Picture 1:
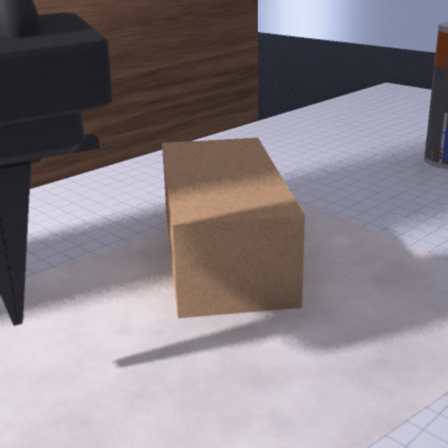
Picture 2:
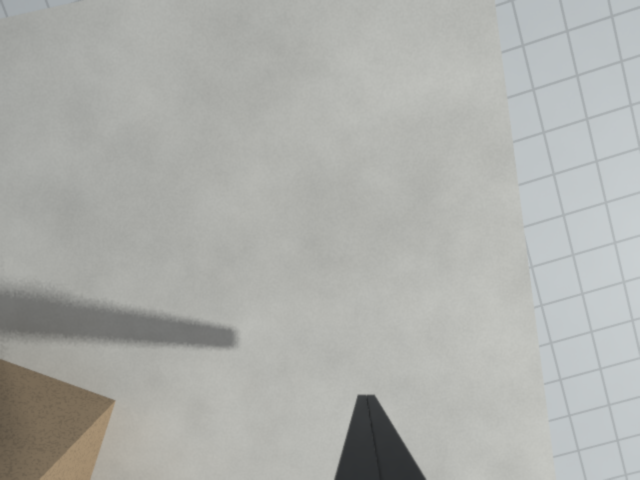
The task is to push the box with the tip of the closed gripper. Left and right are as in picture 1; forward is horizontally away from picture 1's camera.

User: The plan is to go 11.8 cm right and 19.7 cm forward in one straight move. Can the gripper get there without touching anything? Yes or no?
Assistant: No
